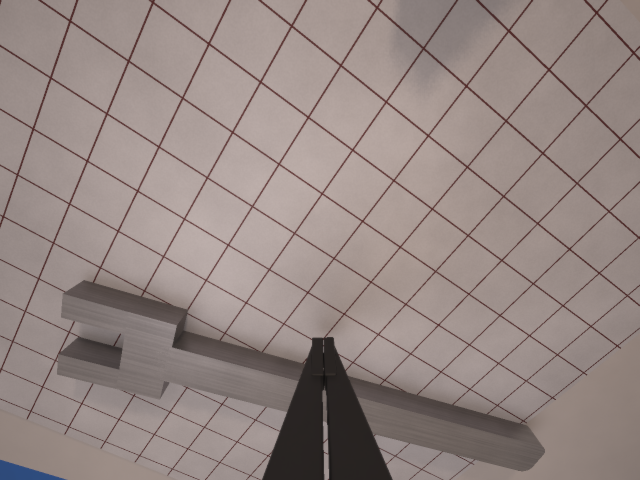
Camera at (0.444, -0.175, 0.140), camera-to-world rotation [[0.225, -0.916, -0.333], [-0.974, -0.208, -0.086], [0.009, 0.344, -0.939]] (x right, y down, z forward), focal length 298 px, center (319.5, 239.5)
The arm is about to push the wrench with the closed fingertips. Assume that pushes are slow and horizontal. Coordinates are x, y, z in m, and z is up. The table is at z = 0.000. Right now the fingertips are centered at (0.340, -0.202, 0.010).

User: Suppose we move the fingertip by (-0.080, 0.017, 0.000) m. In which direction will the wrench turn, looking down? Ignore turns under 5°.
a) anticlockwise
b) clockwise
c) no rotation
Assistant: a

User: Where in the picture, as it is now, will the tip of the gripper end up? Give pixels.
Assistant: (266, 443)
